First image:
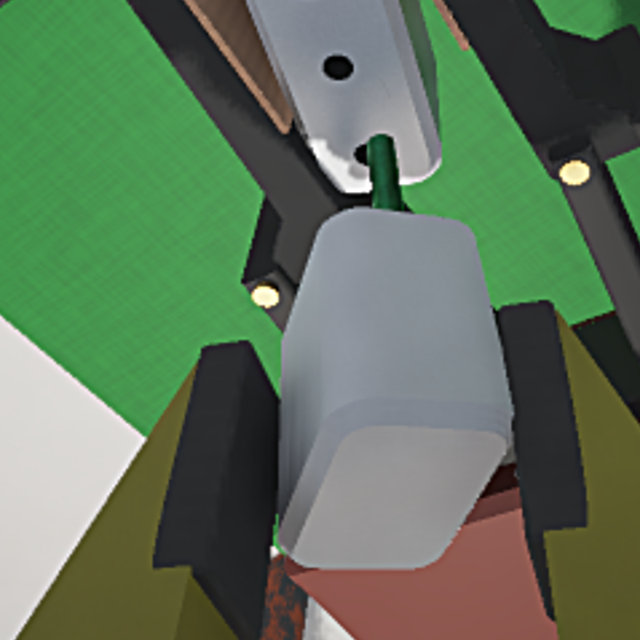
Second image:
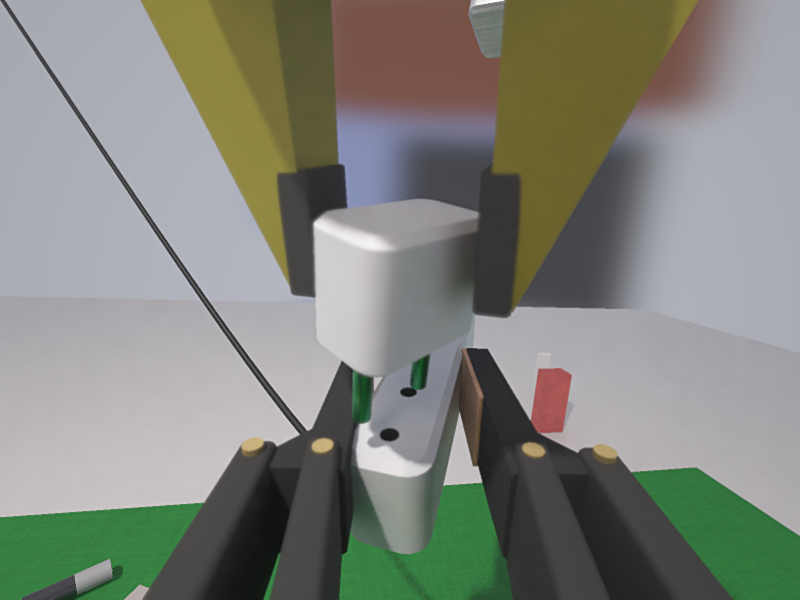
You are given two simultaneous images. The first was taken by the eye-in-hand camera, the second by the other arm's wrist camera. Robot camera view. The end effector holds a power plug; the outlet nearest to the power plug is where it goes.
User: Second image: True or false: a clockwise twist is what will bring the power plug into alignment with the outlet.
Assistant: False
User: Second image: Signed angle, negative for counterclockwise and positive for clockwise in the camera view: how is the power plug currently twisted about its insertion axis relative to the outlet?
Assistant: 30.0°
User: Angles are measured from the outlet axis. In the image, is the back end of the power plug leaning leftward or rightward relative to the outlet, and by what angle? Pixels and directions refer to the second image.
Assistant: Rightward, 4.8°
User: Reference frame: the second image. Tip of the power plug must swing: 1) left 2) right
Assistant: 2
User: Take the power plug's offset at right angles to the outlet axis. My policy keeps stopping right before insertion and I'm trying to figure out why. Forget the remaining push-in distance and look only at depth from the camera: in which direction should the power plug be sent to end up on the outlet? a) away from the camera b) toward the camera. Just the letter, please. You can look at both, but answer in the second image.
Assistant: a
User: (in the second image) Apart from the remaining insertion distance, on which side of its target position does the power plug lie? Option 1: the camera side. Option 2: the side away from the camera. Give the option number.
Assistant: 1
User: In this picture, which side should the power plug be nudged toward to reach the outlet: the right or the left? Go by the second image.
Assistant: It should be nudged toward the right.
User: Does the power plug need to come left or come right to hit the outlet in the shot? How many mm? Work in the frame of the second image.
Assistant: Right, 2.1 mm
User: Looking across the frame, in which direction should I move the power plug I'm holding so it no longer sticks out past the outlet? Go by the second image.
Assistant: To the right.
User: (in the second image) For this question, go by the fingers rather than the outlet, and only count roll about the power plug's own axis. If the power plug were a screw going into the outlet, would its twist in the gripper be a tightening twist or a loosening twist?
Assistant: It would be a tightening twist of 28.7 degrees.
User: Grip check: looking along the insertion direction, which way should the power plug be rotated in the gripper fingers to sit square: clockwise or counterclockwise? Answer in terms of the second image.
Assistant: Counterclockwise
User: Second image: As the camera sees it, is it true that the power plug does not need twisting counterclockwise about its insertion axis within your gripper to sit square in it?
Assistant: No
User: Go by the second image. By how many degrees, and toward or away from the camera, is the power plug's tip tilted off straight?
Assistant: 4.8 degrees, away from the camera.
